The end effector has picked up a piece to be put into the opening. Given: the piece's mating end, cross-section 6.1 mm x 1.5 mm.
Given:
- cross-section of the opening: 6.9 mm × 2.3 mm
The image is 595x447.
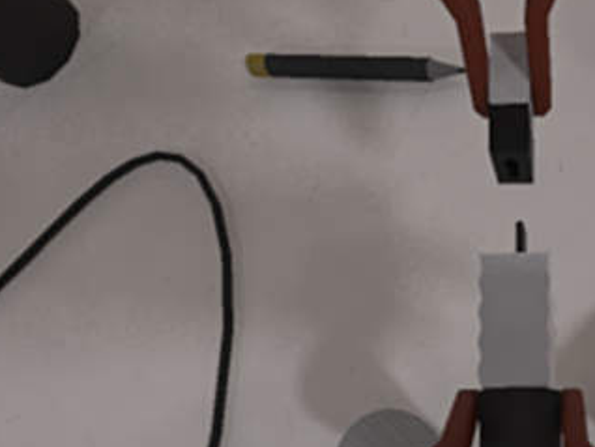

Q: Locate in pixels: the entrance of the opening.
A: x=512, y=169
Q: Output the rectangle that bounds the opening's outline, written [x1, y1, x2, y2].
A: [504, 159, 520, 179]
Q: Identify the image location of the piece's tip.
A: x=521, y=226
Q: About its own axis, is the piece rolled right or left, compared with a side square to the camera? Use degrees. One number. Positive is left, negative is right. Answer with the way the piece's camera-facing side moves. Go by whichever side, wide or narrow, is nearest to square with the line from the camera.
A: 8
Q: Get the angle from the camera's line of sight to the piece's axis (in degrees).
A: 67°
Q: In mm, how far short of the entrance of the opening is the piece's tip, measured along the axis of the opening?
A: 11 mm
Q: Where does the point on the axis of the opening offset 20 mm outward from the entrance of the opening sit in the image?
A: x=511, y=275
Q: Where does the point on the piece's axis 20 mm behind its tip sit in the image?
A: x=520, y=335
